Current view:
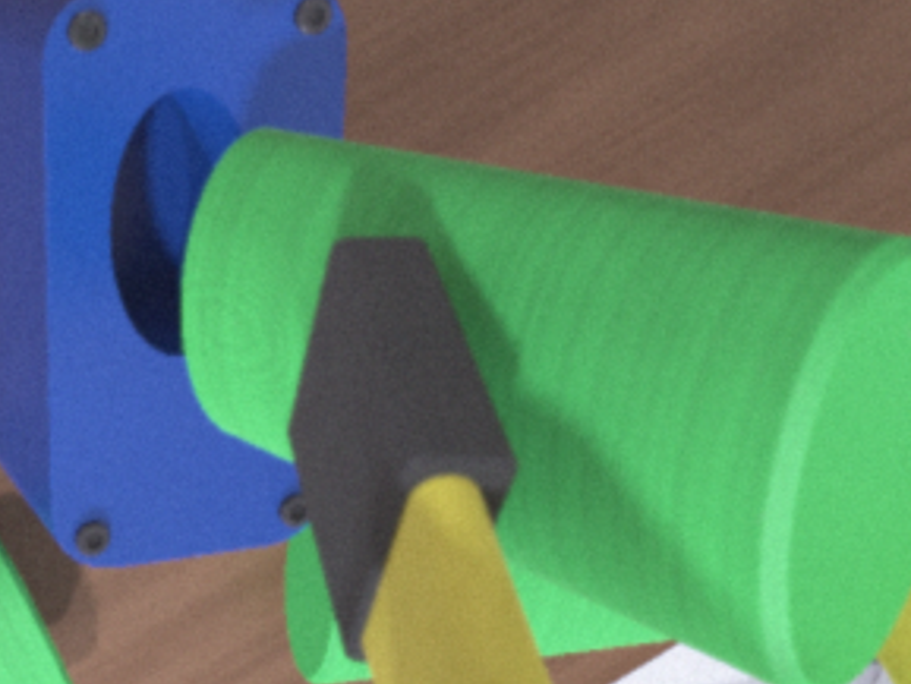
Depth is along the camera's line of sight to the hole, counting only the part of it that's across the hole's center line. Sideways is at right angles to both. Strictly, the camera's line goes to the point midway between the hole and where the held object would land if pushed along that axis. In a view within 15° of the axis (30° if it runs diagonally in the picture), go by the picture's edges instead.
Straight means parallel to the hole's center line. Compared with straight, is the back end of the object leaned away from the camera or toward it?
Away from the camera
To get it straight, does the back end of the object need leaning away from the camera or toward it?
Toward the camera
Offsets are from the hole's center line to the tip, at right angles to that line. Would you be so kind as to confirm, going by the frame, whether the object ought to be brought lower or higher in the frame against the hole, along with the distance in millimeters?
Higher, 2.3 mm
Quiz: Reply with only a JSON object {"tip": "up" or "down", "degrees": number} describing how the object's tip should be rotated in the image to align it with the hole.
{"tip": "up", "degrees": 8}
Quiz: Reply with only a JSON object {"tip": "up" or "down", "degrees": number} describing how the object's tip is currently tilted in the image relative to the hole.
{"tip": "down", "degrees": 8}
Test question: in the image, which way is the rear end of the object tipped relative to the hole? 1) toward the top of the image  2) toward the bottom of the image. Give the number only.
1
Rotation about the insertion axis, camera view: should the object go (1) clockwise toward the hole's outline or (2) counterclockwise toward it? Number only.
2
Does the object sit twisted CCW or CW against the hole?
It sits twisted 3° CW.
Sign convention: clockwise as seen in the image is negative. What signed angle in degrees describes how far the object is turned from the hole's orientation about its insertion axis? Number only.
-3
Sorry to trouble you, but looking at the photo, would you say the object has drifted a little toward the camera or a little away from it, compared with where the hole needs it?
toward
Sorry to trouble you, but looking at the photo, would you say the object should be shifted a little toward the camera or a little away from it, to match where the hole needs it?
away
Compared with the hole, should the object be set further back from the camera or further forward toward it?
Further back
